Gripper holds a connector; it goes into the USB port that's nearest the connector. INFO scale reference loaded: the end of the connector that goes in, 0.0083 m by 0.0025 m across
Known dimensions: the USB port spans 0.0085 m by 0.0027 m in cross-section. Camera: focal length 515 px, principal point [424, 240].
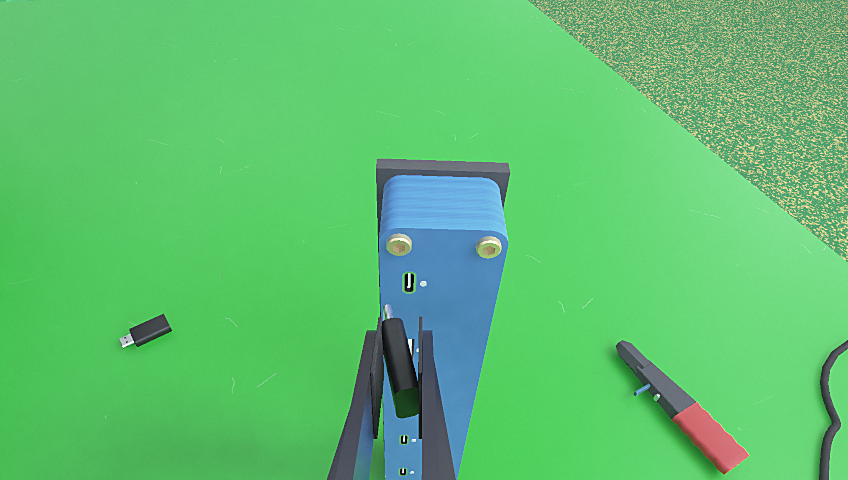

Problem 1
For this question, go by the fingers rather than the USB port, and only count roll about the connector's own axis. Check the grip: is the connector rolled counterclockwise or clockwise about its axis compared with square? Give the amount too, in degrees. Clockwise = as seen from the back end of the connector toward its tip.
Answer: 0.0°
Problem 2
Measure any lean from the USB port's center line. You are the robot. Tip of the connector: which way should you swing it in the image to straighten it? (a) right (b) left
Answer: a
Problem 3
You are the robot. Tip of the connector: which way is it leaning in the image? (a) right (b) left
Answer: b
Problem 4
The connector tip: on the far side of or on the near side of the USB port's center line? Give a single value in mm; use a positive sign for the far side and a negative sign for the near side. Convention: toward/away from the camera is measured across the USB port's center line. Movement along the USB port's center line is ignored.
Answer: 3.4
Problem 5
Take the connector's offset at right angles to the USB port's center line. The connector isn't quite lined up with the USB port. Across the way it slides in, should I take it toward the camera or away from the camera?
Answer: toward
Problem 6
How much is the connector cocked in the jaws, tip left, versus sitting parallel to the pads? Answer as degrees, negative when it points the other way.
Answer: 13.1
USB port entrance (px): [409, 282]
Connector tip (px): [387, 313]
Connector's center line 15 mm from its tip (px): [397, 357]
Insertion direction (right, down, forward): [0.00, -0.70, 0.72]
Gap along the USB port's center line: 8.7 mm
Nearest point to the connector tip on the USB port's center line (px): [408, 306]
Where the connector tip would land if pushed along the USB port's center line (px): [388, 289]
